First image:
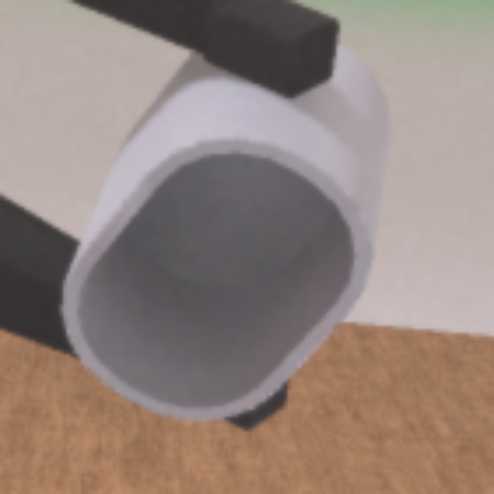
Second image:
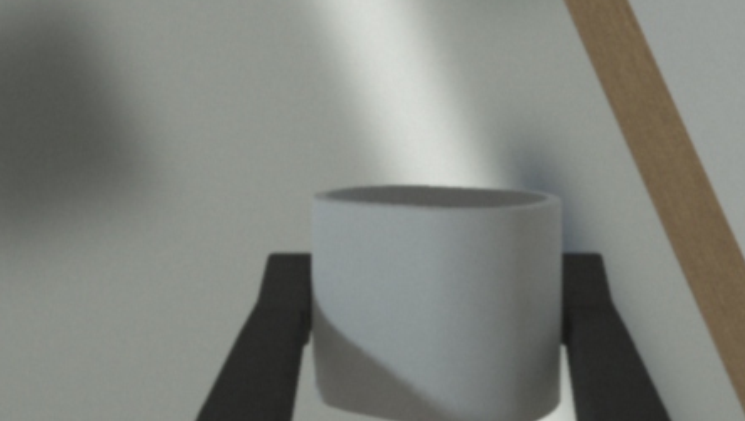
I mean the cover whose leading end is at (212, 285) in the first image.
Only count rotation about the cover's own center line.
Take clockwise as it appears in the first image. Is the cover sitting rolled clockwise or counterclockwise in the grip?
Clockwise
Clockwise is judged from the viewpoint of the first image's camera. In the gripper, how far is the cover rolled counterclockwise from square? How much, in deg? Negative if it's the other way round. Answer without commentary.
-29
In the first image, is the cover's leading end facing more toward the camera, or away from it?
Toward
